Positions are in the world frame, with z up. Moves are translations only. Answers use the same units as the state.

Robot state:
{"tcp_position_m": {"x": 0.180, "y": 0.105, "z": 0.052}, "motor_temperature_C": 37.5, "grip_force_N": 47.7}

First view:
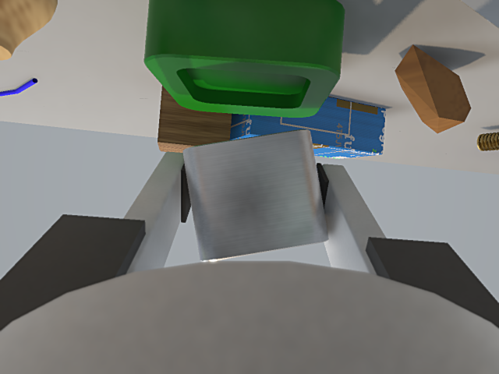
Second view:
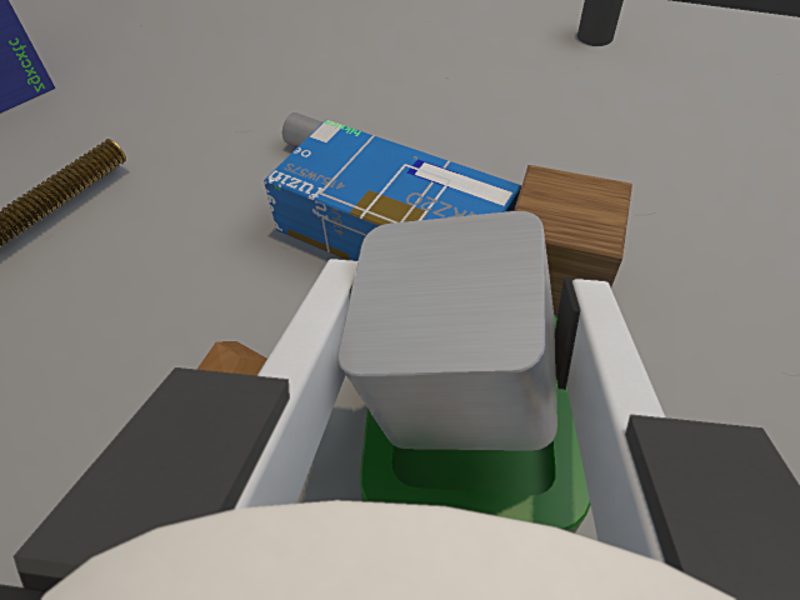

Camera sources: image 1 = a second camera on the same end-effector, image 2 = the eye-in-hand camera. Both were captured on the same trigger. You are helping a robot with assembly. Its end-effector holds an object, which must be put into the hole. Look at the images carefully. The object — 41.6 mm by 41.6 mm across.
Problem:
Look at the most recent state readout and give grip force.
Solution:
47.7 N
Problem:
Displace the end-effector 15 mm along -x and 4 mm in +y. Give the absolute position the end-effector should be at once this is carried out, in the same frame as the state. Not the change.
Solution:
{"x": 0.165, "y": 0.109, "z": 0.052}
